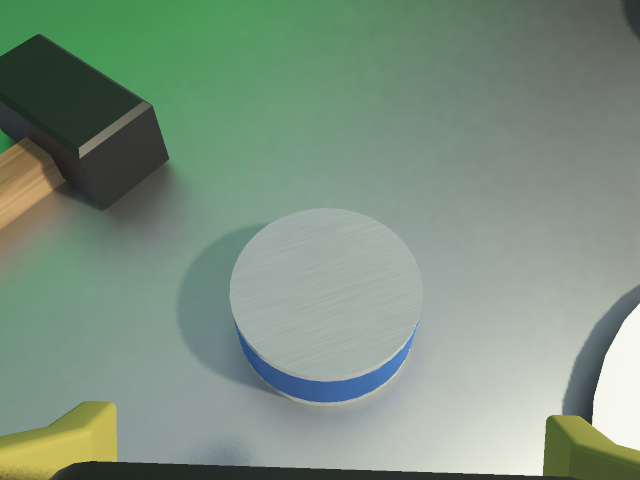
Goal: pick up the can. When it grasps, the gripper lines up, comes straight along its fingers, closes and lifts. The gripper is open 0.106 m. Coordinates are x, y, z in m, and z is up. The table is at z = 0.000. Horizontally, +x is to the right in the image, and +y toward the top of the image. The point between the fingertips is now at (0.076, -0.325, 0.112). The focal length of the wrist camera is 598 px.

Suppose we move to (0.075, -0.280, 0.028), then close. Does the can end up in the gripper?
No
